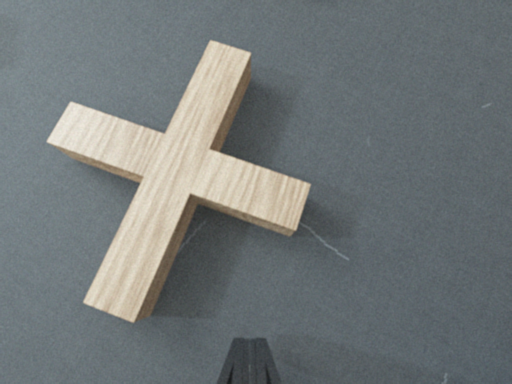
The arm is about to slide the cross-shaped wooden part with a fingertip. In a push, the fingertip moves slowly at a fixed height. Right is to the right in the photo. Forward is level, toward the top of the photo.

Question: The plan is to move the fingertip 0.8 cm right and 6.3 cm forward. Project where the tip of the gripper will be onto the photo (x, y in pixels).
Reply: [270, 177]

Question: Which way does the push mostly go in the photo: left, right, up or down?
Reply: up

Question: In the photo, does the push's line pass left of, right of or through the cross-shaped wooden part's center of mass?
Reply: Right of it

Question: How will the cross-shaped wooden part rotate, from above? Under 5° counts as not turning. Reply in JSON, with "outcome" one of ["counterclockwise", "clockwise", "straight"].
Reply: {"outcome": "counterclockwise"}

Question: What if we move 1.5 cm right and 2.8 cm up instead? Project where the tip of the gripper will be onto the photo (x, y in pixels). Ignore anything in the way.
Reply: [304, 373]

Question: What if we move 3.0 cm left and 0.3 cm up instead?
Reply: [160, 351]
